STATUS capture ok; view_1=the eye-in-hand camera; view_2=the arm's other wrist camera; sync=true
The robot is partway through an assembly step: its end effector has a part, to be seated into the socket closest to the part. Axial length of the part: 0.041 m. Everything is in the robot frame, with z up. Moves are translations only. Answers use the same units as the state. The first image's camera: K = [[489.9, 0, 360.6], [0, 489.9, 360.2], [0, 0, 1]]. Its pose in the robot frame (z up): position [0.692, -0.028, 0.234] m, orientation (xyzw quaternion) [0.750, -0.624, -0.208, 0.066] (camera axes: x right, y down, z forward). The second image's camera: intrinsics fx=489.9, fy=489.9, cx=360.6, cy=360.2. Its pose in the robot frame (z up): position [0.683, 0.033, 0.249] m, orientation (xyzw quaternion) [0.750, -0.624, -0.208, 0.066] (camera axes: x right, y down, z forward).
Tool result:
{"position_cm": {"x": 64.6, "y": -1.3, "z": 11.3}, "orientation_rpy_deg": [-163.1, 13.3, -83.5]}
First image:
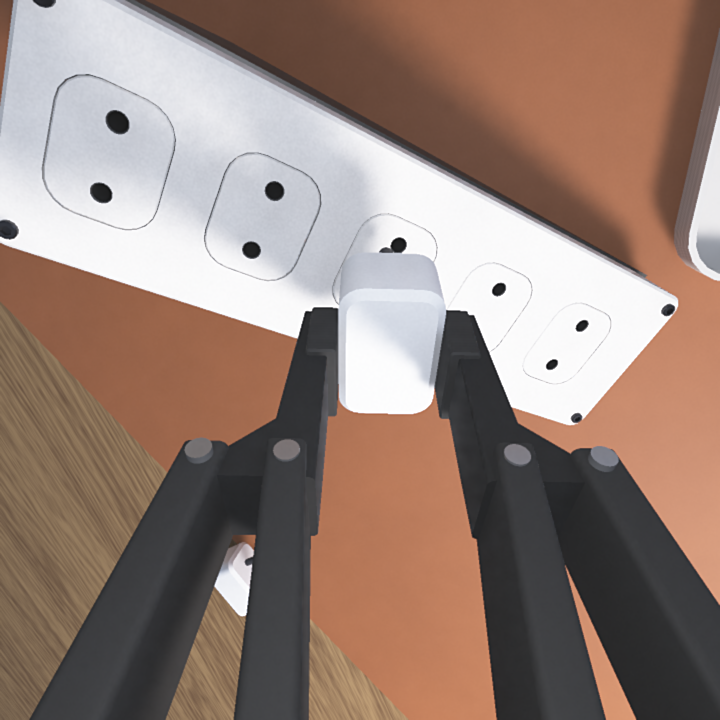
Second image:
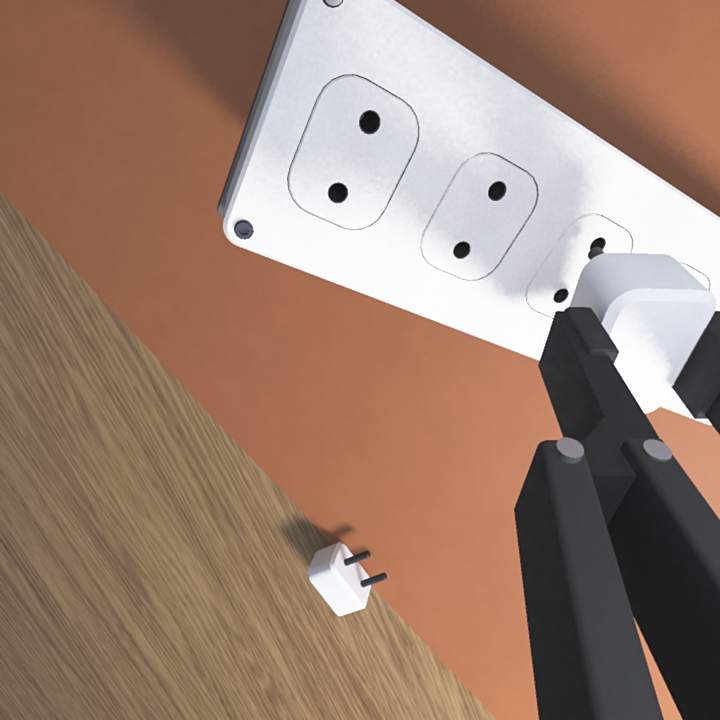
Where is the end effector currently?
{"x": 64.6, "y": -1.3, "z": 11.3}
